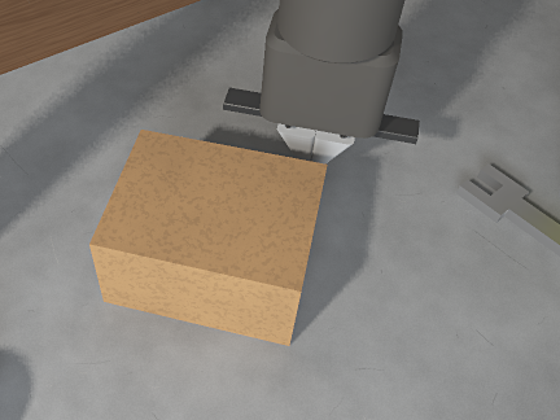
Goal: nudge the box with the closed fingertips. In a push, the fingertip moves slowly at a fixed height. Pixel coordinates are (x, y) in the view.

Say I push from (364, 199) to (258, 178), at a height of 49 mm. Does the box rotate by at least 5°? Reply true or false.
true
